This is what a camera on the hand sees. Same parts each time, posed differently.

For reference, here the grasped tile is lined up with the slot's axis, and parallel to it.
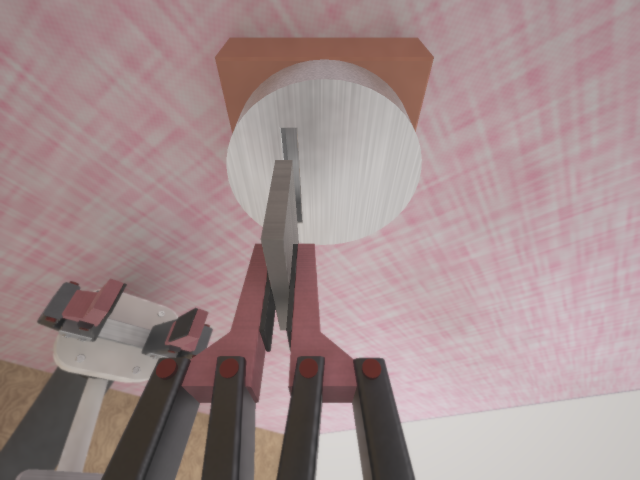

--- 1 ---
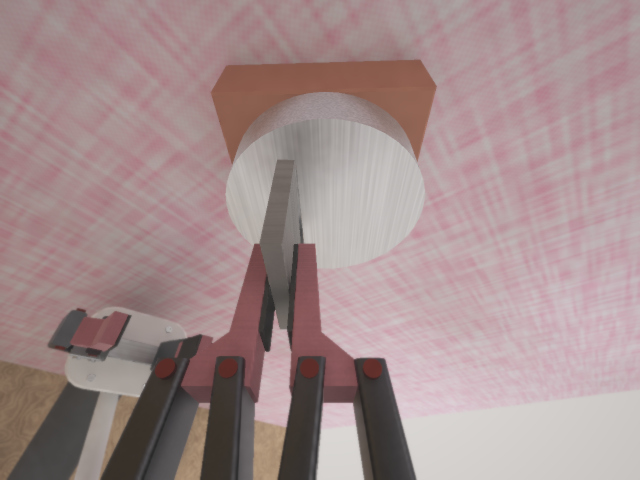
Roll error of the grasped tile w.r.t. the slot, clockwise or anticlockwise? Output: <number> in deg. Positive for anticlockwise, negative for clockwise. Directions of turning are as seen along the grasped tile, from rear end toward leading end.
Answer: -2

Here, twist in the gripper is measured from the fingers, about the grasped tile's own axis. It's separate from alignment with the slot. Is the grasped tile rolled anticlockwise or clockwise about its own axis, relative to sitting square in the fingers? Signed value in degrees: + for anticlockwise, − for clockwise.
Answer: 0

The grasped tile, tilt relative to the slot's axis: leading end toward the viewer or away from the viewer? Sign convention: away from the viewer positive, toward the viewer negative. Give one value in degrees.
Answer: 0
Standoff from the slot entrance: 9.9 mm

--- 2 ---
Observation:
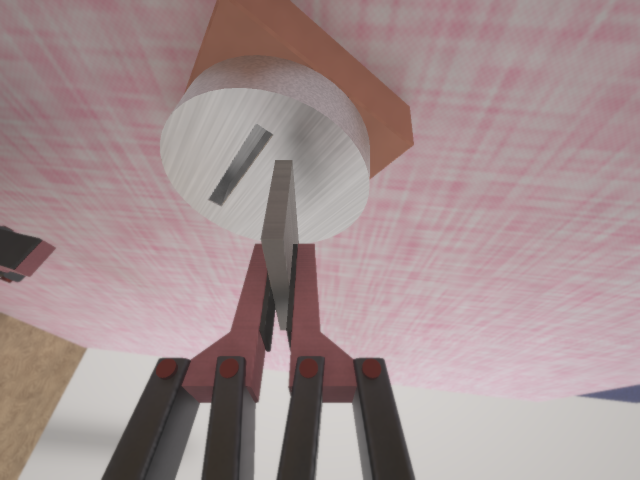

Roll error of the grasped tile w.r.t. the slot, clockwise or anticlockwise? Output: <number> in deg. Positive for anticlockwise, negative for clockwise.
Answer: +36

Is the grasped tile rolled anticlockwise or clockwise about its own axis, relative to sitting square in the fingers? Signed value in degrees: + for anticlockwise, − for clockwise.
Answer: 0

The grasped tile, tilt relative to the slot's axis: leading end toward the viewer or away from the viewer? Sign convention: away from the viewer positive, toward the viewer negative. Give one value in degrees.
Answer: +10
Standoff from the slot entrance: 12.2 mm

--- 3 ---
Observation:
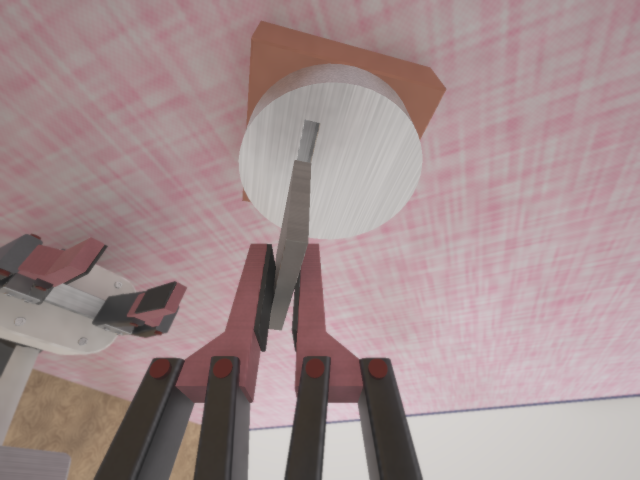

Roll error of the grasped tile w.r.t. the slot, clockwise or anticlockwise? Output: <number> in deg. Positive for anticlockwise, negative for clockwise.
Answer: 0

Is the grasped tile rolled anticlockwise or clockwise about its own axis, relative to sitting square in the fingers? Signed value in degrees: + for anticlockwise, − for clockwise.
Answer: -13

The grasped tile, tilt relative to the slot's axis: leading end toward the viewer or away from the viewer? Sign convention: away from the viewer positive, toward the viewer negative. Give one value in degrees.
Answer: 0
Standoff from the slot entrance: 29.4 mm

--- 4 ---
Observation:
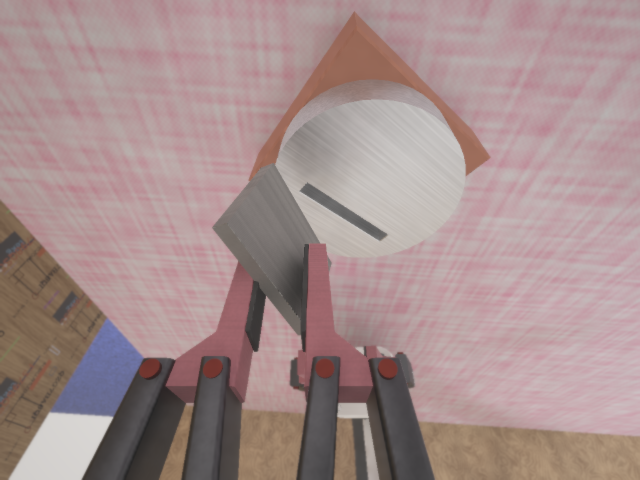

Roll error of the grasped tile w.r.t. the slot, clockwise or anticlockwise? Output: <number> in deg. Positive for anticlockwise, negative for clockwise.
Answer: -26

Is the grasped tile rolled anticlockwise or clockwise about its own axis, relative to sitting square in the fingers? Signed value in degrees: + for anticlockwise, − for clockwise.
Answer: +26

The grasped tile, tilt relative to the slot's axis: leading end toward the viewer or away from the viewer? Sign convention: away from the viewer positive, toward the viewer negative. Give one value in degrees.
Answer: +5
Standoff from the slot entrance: 20.4 mm

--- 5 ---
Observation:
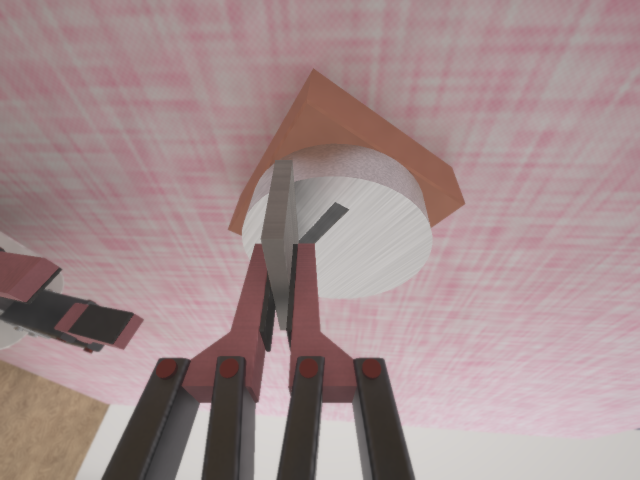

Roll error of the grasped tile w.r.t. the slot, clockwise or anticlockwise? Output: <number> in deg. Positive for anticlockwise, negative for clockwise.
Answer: +32

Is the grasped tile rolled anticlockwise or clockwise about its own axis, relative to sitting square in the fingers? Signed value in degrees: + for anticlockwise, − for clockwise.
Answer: 0

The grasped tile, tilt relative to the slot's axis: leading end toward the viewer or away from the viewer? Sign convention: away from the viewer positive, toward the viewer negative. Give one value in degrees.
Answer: +3
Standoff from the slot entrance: 1.3 mm
